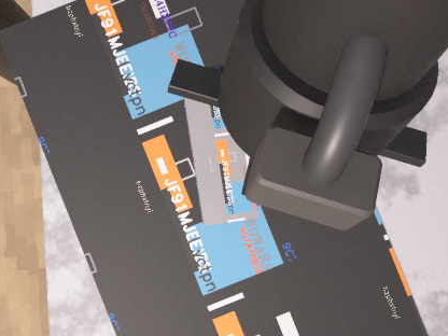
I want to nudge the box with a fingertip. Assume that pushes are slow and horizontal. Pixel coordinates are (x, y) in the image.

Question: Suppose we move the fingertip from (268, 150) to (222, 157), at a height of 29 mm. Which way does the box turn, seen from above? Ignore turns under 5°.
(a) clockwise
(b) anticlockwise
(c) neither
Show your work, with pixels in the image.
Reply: In the image, it goes mostly left.
The center of mass is at (219, 157).
The push's line passes through the center of mass.
Pushing left, through the center of mass, slides it with almost no turn.
Answer: c
